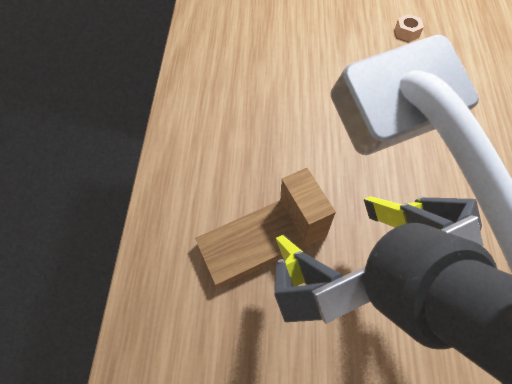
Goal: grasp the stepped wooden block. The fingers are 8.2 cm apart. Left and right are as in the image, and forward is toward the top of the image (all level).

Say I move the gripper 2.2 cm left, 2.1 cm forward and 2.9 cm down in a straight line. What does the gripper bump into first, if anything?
Nothing
